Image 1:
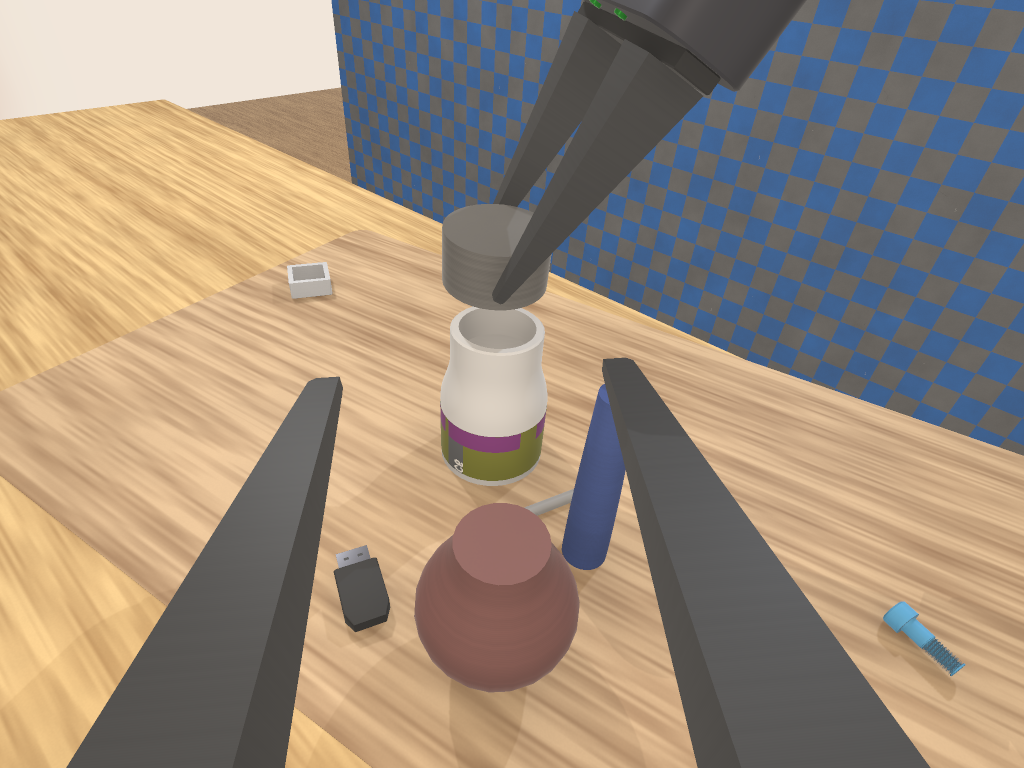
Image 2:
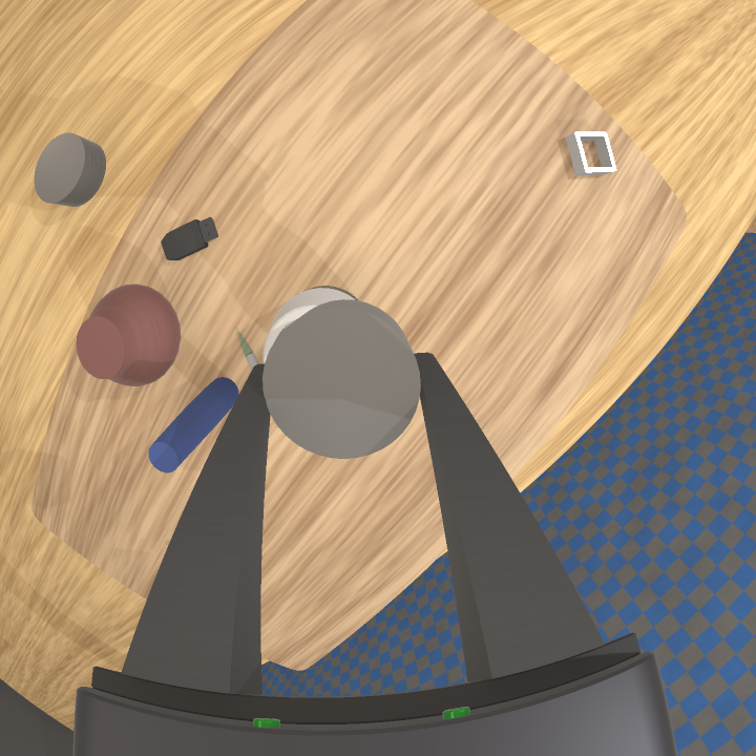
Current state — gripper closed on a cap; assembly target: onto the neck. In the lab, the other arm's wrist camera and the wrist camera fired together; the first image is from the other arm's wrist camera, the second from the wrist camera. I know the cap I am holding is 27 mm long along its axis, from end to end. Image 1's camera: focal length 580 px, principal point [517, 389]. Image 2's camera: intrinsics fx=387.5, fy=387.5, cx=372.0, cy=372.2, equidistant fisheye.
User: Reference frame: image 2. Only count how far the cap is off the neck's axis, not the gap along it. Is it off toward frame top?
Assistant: Yes
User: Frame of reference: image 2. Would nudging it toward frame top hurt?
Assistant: Yes
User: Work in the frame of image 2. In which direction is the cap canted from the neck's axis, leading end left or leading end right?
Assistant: right
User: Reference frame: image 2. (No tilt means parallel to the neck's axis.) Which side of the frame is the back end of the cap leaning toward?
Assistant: Left
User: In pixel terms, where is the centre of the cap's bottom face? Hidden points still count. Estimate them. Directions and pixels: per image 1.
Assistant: [494, 280]
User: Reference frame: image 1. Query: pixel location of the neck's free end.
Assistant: [497, 326]
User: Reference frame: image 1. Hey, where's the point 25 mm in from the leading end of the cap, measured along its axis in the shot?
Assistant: [498, 232]
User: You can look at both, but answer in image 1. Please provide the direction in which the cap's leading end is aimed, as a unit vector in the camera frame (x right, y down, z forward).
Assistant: [-0.09, 0.74, 0.67]
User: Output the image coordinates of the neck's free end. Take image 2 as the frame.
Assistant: [315, 359]
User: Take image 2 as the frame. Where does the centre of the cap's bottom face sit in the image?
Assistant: [346, 365]
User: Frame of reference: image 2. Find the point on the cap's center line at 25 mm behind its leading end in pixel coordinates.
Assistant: [340, 385]
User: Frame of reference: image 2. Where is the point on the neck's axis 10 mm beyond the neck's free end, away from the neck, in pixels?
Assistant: [313, 364]
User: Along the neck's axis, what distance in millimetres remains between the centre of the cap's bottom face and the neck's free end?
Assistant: 17.4 mm
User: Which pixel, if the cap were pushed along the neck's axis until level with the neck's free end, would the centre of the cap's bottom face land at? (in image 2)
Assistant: [346, 355]
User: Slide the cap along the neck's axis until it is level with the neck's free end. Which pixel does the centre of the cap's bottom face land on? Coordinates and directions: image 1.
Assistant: [493, 312]
